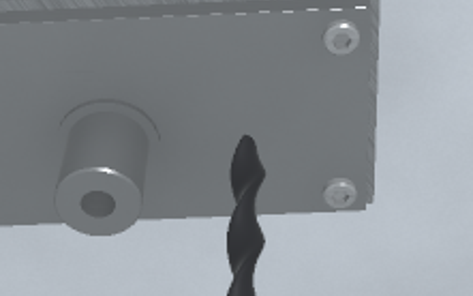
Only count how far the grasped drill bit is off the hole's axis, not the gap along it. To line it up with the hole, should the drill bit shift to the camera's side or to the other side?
the other side

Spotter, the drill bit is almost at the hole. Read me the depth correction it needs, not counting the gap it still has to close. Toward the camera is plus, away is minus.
-17.9 mm

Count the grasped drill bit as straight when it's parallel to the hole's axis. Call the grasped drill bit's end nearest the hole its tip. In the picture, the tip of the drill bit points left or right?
right

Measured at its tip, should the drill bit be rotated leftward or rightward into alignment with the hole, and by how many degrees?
Leftward, 2°

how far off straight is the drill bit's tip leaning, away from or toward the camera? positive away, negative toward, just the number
-4°

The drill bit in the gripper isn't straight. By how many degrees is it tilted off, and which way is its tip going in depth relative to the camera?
4°, tip toward the camera

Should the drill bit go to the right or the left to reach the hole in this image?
The left

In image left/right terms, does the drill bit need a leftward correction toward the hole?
Yes
